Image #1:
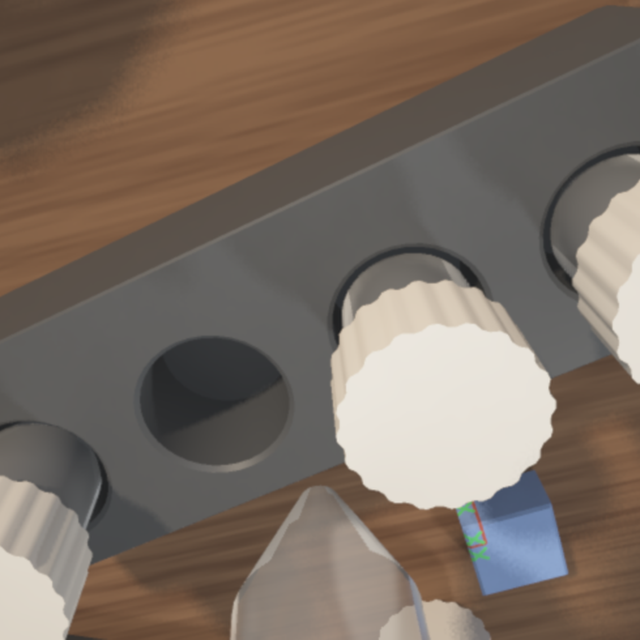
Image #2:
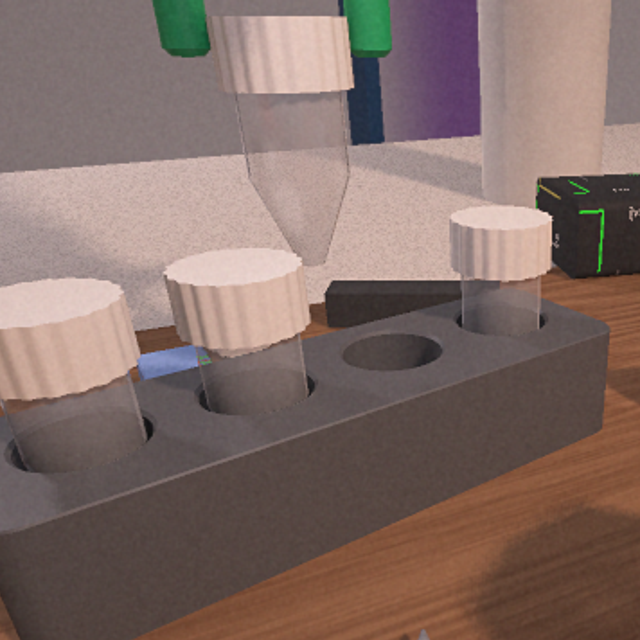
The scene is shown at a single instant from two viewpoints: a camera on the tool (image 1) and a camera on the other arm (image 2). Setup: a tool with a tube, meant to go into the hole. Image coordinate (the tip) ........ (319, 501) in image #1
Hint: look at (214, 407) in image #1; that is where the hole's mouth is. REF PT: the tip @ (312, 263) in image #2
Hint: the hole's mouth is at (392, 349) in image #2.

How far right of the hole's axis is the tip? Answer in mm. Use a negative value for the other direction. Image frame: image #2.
-15.5
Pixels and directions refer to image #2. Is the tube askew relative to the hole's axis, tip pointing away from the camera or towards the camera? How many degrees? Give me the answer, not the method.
Towards, 1°
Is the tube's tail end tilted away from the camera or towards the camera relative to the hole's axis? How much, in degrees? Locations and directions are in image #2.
Away, 1°
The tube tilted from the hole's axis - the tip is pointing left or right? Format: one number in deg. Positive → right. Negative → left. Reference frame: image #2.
+1
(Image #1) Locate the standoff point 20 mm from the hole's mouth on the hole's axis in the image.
(199, 491)
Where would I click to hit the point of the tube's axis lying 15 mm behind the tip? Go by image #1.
(325, 594)
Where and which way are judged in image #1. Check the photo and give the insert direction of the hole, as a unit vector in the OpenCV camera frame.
[-0.02, -0.39, 0.92]
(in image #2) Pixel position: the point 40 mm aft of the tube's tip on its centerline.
(283, 55)
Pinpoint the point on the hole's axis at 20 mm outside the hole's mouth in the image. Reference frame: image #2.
(385, 265)
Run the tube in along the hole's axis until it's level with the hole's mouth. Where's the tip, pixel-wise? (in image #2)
(324, 353)
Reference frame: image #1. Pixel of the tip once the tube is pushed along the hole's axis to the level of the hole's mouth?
(314, 410)
